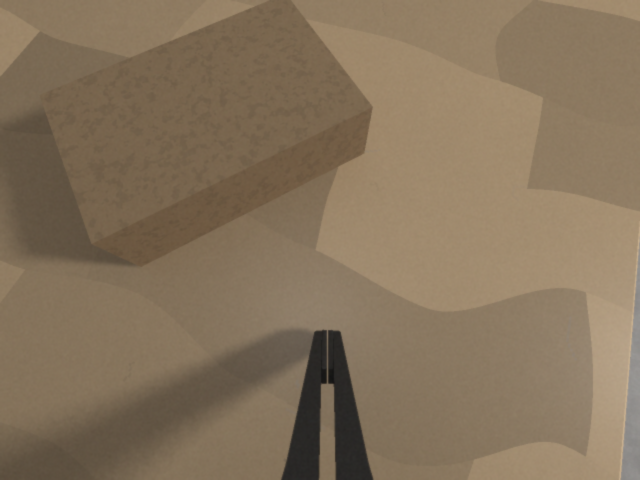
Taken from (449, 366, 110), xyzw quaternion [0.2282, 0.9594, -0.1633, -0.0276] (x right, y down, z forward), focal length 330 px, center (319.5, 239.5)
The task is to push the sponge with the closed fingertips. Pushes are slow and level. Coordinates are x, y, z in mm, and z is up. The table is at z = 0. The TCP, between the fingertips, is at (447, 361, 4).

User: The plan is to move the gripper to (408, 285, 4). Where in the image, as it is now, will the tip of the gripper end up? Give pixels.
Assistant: (327, 110)

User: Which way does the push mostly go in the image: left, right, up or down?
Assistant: up

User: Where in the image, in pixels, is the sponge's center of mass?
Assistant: (215, 126)

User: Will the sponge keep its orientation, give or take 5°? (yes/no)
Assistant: no

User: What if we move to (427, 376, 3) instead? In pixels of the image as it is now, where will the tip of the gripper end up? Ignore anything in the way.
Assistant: (407, 353)

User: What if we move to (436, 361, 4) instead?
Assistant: (359, 320)
